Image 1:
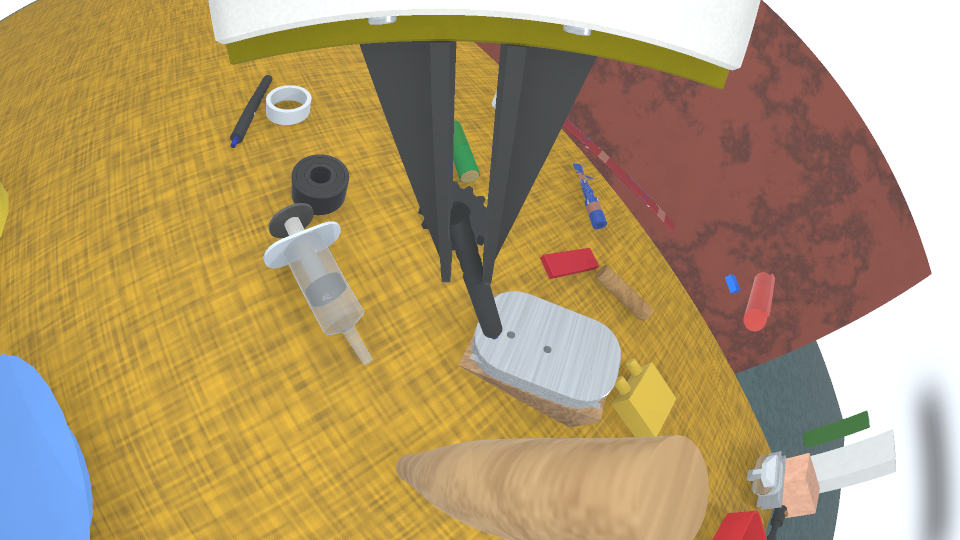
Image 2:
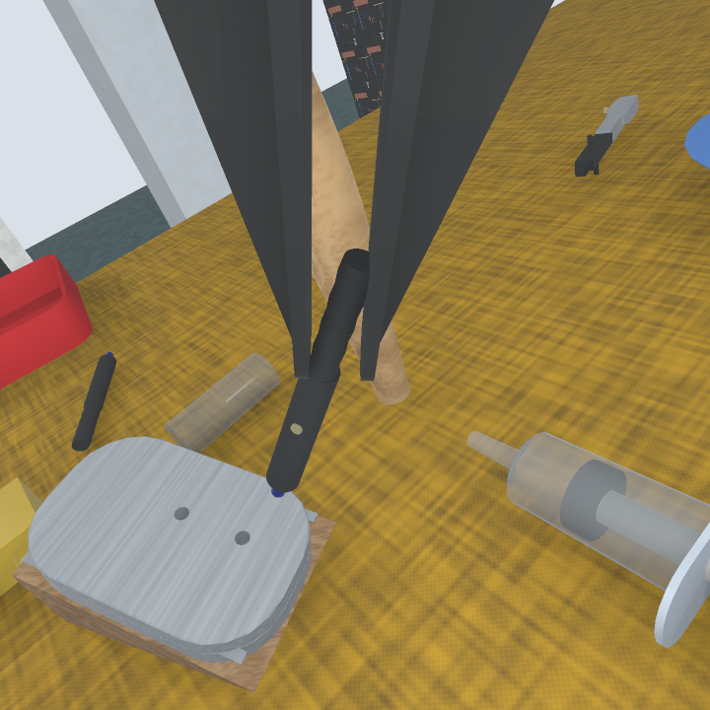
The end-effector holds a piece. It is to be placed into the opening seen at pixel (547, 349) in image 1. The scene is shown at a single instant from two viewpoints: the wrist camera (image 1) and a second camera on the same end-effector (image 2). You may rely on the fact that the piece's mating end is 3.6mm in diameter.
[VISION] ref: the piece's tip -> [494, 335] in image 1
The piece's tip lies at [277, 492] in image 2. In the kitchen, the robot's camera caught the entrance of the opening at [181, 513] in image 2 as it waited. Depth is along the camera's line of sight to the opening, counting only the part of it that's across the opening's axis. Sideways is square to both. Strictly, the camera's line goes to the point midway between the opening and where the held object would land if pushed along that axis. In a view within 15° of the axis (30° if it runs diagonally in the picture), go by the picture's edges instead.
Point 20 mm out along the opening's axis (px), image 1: [559, 329]
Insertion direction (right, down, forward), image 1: [-0.11, 0.62, 0.78]
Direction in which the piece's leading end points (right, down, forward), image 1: [0.18, 0.60, 0.78]
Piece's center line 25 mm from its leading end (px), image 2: [298, 434]
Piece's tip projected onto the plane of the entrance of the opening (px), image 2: [281, 514]
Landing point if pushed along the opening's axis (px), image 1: [491, 346]

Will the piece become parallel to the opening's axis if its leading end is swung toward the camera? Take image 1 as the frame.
Yes

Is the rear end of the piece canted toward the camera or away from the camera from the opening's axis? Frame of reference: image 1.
Toward

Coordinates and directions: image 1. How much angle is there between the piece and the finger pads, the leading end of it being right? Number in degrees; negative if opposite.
13

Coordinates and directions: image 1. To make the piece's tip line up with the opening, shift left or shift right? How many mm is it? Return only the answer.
Right, 25.3 mm

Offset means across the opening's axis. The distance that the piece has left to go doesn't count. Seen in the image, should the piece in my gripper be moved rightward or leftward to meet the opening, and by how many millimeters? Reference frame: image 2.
Leftward, 25.7 mm

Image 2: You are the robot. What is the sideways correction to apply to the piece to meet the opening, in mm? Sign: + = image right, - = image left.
-25.7 mm

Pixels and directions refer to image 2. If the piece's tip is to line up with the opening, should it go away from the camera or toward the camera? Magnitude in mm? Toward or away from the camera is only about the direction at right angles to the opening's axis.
Away, 11.0 mm
